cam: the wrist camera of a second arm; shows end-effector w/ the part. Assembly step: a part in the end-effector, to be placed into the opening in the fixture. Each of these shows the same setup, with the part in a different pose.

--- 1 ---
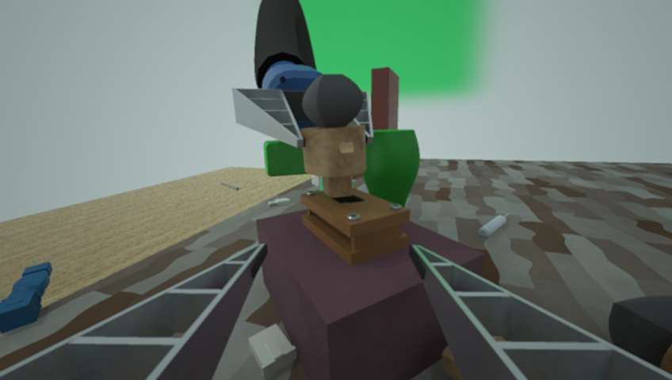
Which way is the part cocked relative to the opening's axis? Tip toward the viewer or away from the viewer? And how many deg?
away, 1 degree
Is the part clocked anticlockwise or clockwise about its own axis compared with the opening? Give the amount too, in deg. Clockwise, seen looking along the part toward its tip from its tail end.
clockwise, 10 degrees
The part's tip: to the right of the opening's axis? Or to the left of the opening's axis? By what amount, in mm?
left, 5.8 mm
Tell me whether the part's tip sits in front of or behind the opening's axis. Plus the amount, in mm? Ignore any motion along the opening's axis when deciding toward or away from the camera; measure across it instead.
in front, 3.5 mm

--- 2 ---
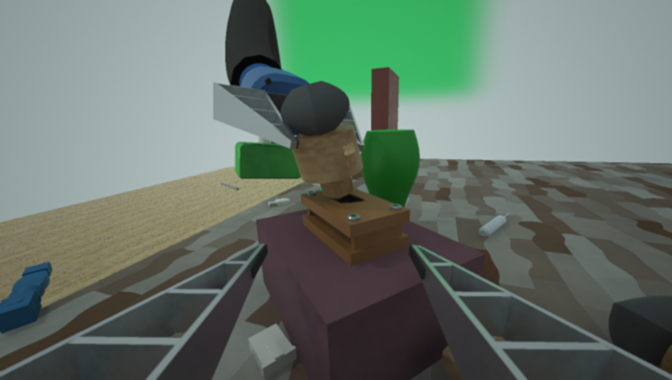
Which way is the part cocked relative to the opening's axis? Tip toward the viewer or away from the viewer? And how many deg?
away, 7 degrees
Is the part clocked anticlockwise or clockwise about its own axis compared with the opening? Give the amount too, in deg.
anticlockwise, 11 degrees
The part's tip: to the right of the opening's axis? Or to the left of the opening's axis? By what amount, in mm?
left, 5.4 mm
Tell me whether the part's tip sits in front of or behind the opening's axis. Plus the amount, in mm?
behind, 3.1 mm

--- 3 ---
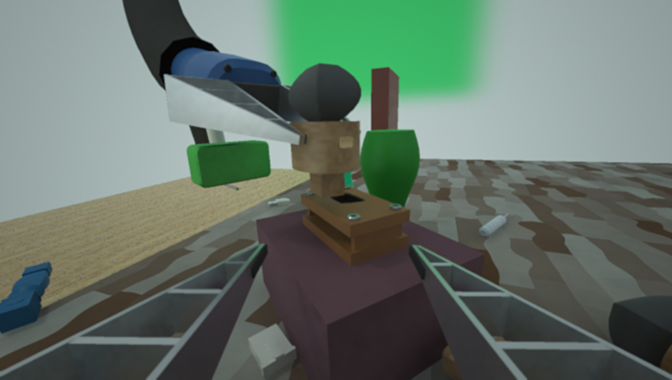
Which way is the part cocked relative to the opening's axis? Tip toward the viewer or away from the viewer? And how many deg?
0 degrees
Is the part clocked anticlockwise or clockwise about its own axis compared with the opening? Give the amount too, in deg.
anticlockwise, 2 degrees
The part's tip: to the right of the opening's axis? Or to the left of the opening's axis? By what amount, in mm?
left, 12.0 mm
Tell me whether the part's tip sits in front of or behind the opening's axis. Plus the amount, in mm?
in front, 13.4 mm

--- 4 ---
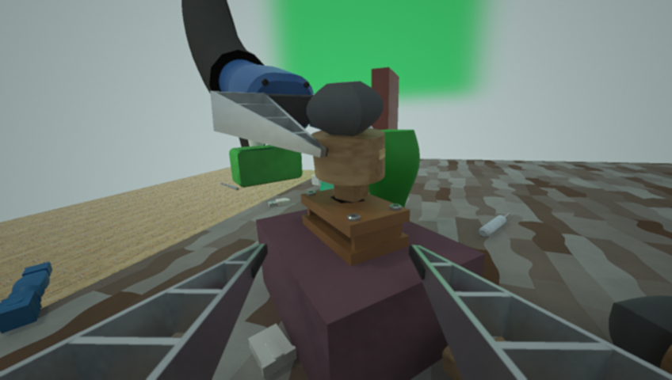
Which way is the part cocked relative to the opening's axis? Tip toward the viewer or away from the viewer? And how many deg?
away, 9 degrees
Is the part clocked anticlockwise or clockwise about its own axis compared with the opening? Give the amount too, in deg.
anticlockwise, 27 degrees
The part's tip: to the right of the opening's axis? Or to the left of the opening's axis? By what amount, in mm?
right, 2.5 mm
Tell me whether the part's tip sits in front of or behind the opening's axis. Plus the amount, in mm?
in front, 0.5 mm

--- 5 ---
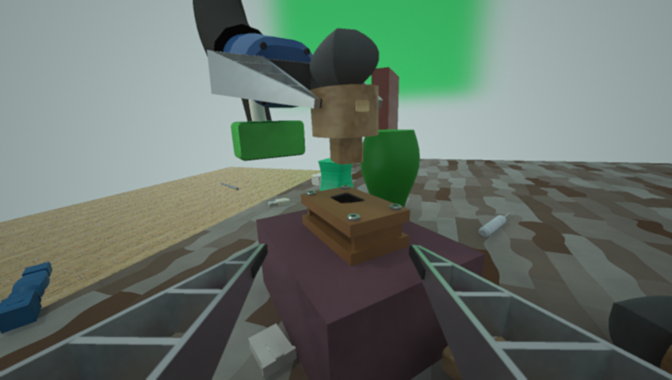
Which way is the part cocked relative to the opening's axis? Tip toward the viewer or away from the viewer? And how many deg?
away, 1 degree
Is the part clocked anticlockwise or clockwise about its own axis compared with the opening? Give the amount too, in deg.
clockwise, 6 degrees
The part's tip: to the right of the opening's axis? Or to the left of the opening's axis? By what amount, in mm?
right, 0.1 mm
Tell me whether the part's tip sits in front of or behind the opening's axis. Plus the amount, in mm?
in front, 6.0 mm

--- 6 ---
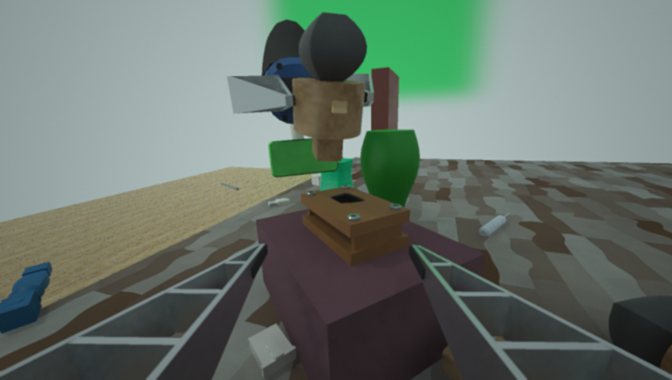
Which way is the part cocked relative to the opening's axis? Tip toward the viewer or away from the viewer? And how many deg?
away, 10 degrees
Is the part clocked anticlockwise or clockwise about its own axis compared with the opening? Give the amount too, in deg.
clockwise, 14 degrees
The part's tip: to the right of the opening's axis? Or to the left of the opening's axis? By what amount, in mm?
left, 11.0 mm
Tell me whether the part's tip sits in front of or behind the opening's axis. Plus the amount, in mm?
in front, 10.2 mm

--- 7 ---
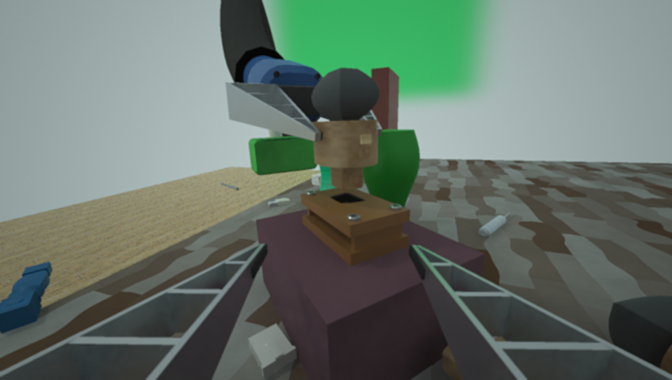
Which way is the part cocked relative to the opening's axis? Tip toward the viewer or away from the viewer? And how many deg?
0 degrees
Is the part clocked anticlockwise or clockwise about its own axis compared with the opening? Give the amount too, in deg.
0 degrees
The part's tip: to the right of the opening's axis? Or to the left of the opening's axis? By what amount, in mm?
0.0 mm
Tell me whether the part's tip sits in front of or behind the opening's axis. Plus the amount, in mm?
0.0 mm
